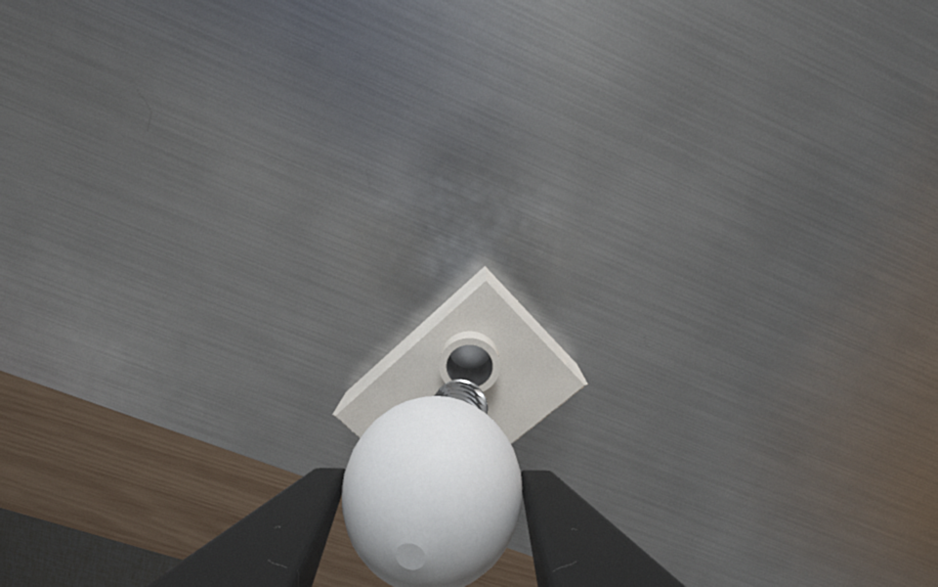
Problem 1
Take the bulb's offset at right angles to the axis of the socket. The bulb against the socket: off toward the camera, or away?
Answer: toward the camera

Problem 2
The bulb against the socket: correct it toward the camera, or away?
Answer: away

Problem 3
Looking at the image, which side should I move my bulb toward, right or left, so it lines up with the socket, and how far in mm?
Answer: Right, 2.3 mm

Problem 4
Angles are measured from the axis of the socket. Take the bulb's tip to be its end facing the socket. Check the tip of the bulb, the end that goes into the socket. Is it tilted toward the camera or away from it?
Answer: Away from it

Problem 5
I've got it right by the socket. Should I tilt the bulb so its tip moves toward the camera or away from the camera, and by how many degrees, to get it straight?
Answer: Tip toward the camera, 3°

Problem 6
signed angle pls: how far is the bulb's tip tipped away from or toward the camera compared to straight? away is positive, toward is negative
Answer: +3°

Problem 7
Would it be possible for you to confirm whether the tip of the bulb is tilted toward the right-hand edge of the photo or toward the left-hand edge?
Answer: It is tilted toward the right-hand edge.
